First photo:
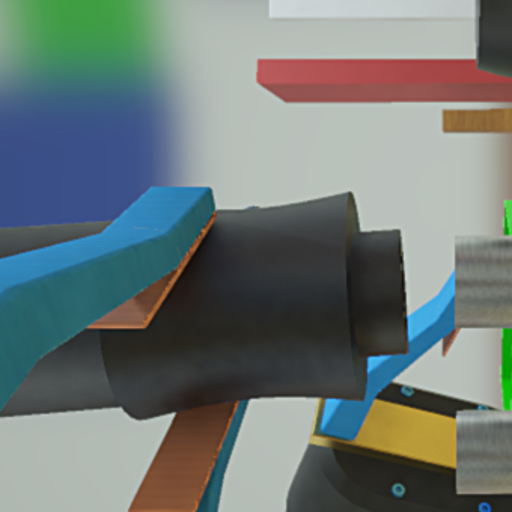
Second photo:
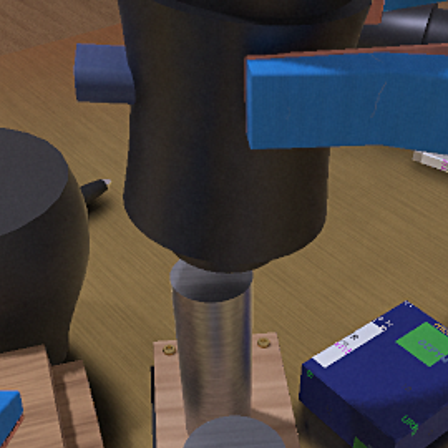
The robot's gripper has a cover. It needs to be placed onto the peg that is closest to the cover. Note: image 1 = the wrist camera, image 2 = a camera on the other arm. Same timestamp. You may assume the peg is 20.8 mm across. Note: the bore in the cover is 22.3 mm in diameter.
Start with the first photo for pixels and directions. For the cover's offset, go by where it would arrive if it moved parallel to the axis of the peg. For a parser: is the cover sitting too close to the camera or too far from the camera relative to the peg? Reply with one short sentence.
It is too close to the camera.

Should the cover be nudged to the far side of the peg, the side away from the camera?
Yes

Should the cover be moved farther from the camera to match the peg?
Yes

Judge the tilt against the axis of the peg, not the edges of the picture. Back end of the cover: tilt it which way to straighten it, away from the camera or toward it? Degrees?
Away from the camera, 3°

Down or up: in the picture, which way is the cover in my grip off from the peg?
down

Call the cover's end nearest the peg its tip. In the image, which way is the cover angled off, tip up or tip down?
Tip up

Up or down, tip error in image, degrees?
Up 4°

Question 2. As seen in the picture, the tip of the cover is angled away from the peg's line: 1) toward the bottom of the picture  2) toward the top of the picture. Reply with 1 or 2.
2
